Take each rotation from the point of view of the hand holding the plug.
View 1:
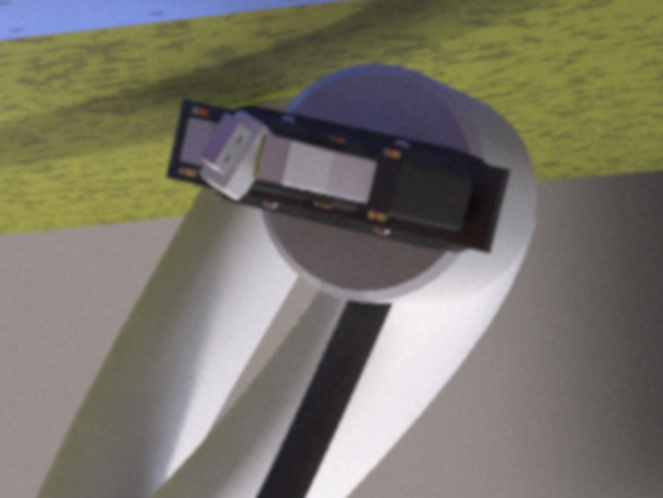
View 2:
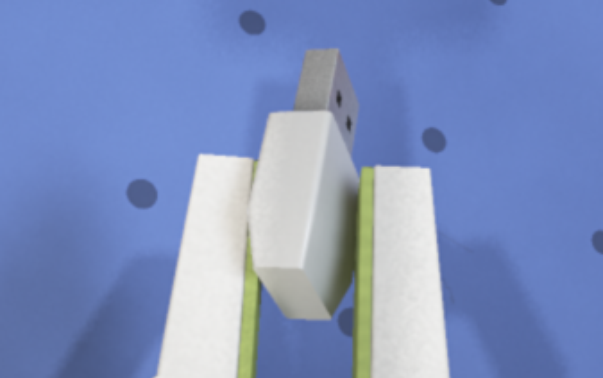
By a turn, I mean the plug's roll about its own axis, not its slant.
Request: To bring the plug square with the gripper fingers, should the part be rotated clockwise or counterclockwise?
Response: Clockwise
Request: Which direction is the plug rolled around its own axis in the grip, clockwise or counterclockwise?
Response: Counterclockwise
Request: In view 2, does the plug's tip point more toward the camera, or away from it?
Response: Away
